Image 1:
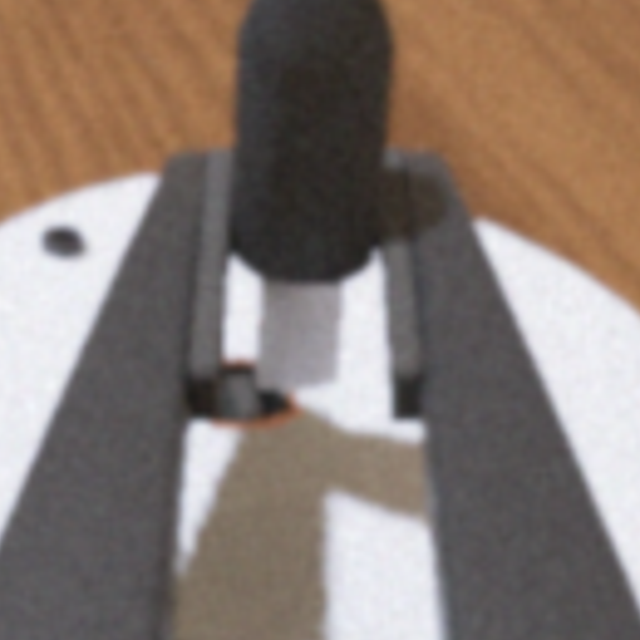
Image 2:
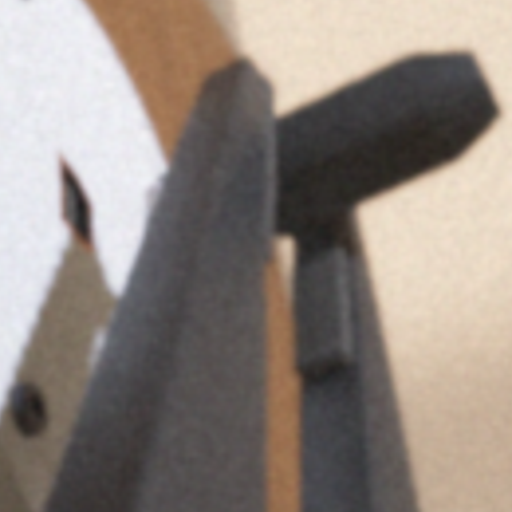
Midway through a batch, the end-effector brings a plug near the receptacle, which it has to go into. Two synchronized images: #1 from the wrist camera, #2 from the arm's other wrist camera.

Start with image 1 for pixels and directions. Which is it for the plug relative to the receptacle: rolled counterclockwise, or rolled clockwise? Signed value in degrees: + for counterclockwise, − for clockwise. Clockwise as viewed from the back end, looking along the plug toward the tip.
-16
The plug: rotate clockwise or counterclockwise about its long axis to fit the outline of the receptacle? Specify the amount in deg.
16° counterclockwise
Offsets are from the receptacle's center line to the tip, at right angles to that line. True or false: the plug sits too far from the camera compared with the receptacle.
False
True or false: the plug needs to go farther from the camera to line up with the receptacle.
True
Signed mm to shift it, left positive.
4 mm
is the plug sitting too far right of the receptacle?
yes
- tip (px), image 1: (296, 363)
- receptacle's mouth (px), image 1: (246, 391)
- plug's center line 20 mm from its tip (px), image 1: (308, 172)
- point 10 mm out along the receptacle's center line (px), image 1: (265, 309)
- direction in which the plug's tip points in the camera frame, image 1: [-0.05, 0.85, 0.52]
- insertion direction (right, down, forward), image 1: [-0.19, 0.83, 0.52]
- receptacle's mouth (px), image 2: (77, 206)
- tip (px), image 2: (159, 235)
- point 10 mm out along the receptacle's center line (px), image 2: (160, 179)
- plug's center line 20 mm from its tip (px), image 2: (324, 158)
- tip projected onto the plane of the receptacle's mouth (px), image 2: (84, 258)
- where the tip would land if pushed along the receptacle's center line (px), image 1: (278, 436)
